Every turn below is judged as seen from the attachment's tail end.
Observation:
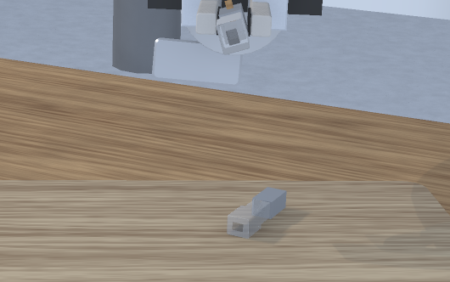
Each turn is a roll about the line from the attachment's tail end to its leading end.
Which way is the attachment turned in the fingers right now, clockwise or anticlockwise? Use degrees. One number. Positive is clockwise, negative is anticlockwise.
+18
